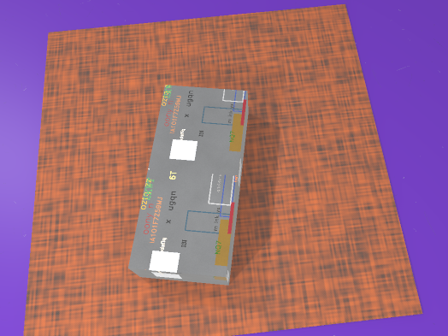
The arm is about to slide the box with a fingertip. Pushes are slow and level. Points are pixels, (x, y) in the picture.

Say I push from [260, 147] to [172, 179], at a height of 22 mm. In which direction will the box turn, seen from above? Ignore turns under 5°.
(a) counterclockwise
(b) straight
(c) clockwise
a
